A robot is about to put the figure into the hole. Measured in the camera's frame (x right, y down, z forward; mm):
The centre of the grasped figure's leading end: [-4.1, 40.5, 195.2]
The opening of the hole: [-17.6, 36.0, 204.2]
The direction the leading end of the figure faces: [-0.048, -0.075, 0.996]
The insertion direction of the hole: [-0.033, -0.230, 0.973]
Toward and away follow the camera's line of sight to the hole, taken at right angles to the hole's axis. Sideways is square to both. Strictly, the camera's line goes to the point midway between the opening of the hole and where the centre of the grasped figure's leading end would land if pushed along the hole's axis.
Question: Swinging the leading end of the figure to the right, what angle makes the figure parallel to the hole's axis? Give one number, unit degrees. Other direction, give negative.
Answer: 0

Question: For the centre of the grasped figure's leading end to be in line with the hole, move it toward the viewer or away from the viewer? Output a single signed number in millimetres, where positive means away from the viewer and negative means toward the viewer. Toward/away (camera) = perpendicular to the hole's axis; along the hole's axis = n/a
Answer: -1.6

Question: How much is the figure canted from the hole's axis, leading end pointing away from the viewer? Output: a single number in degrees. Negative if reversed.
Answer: 9

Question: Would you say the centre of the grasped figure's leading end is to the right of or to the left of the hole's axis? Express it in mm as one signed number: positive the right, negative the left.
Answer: 13.2
